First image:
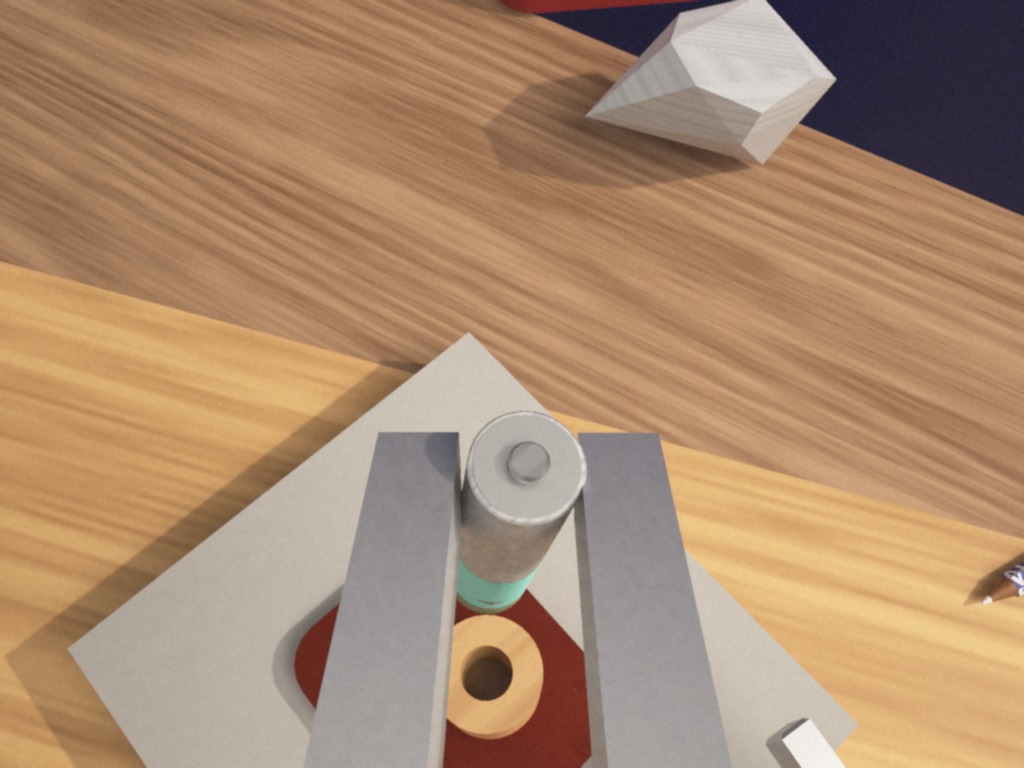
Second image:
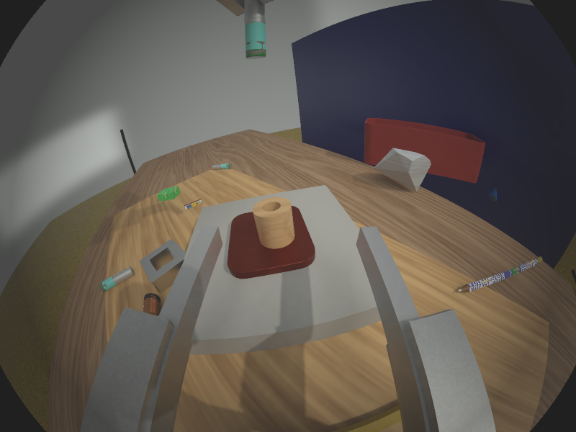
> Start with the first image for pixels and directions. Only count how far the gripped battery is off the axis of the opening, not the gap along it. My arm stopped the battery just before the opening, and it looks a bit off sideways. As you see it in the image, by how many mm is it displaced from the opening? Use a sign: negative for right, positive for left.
-3 mm
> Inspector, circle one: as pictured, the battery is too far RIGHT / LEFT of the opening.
Right
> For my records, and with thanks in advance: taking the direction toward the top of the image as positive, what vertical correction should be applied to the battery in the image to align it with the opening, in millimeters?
-3 mm
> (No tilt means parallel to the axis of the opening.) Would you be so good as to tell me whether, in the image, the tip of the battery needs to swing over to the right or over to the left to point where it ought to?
It needs to swing 6.3° over to the right.
